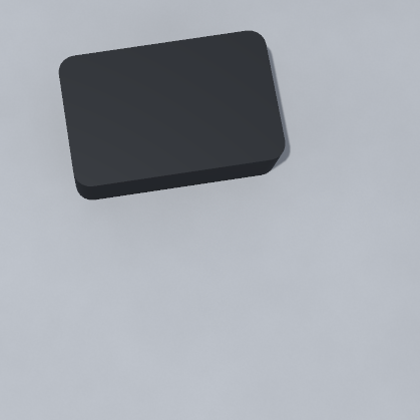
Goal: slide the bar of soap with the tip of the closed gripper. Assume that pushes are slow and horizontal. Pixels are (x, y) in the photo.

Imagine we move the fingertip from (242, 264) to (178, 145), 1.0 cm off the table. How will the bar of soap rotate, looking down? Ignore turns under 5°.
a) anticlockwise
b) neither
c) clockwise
b
